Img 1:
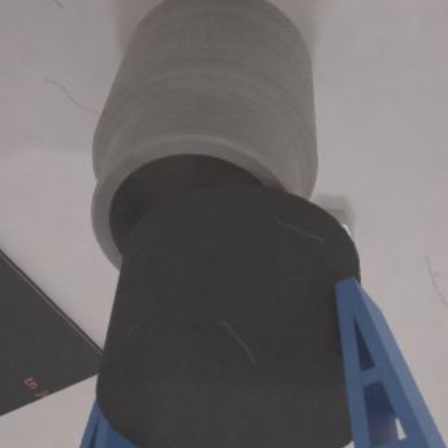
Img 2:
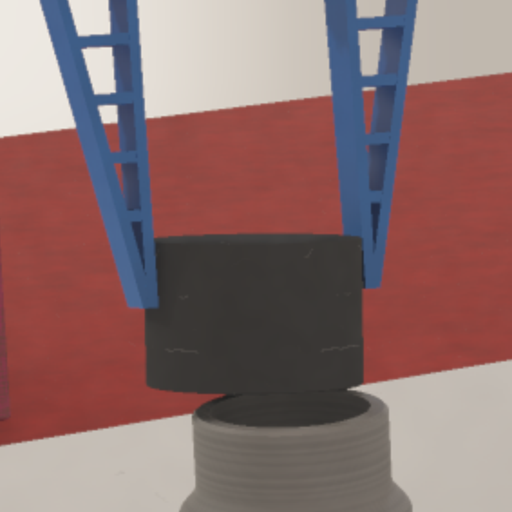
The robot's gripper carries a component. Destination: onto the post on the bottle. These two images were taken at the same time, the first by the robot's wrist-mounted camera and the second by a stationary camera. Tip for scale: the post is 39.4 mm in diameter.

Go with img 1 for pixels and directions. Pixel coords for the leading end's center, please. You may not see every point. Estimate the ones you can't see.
(241, 270)
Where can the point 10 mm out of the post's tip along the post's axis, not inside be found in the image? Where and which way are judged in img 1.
(189, 262)
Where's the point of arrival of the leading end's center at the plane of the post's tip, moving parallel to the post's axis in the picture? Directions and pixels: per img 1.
(241, 259)
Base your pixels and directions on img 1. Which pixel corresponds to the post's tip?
(195, 227)
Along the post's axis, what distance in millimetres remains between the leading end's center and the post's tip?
3 mm
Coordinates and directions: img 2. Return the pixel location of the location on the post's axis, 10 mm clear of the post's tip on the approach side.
(287, 359)
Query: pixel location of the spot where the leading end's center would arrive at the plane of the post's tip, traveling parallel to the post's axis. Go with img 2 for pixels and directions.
(255, 399)
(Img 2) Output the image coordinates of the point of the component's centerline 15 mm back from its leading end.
(253, 310)
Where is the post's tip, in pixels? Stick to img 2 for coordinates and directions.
(289, 408)
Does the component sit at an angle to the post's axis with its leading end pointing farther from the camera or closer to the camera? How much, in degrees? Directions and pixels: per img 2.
8° closer
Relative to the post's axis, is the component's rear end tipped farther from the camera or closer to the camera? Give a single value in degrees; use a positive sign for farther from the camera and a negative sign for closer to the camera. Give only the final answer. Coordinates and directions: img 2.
8
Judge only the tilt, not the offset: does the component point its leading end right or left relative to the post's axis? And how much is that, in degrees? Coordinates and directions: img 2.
2° left
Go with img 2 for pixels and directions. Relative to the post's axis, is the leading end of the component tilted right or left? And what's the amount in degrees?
2° left
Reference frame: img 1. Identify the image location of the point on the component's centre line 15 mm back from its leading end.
(236, 334)
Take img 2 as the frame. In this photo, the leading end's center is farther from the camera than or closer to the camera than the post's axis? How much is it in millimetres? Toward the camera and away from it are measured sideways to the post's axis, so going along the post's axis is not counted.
9 mm farther
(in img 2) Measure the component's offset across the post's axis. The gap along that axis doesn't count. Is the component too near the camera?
No
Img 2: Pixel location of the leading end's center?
(254, 384)
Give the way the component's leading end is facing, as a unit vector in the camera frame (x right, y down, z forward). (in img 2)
[0.02, 1.00, -0.01]
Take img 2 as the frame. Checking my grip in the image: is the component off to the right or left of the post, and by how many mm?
Left, 7 mm
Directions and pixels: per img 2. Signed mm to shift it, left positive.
-7 mm
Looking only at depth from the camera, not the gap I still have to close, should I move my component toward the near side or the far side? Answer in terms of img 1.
Toward the near side.
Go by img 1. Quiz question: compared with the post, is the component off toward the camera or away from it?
Away from it
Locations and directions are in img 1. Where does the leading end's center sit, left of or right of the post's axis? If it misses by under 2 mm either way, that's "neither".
Right
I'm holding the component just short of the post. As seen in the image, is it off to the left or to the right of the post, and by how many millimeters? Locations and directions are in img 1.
To the right, 9 mm
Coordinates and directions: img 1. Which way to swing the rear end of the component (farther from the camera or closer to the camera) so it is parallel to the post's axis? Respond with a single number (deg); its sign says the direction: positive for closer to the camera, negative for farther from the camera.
8
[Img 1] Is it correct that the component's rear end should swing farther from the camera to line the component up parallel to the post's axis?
No
